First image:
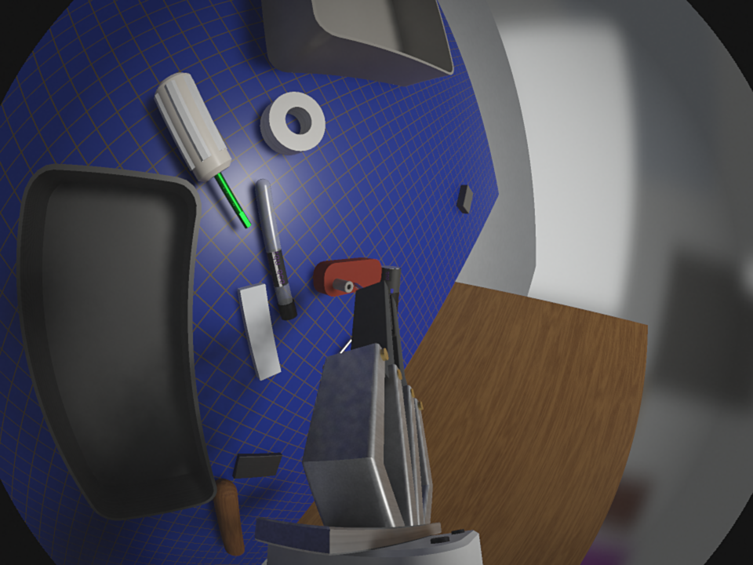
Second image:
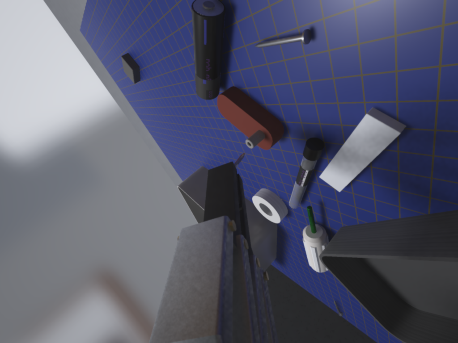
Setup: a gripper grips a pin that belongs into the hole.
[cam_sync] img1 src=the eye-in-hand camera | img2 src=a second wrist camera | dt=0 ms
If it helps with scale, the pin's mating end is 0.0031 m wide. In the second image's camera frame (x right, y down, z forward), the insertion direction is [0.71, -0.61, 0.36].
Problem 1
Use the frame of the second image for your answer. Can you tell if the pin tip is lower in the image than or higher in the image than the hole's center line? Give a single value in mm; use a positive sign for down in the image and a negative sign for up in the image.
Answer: 2.8
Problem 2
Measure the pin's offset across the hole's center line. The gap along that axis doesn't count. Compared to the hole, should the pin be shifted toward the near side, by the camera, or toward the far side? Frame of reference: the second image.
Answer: Toward the near side, 3.7 mm.
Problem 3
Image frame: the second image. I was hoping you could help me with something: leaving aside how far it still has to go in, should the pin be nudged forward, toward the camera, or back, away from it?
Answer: forward
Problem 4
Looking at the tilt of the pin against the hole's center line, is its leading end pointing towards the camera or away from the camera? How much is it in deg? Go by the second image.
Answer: away, 13 degrees
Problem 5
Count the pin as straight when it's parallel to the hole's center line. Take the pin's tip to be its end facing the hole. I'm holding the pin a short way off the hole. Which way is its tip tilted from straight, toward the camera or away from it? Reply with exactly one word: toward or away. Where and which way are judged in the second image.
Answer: away
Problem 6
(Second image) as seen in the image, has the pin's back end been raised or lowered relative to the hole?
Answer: it's been lowered.
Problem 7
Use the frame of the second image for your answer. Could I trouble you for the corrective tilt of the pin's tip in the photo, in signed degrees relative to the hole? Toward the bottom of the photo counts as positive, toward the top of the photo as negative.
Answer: +9°
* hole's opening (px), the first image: [349, 287]
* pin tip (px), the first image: [353, 282]
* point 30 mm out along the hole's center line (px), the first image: [381, 295]
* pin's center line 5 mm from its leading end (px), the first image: [356, 285]
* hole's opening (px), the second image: [249, 144]
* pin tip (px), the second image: [245, 152]
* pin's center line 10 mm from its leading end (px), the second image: [238, 160]
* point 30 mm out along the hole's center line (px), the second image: [220, 168]
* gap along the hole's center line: 5.3 mm
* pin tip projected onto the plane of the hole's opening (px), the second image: [249, 148]
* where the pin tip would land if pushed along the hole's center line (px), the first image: [347, 281]
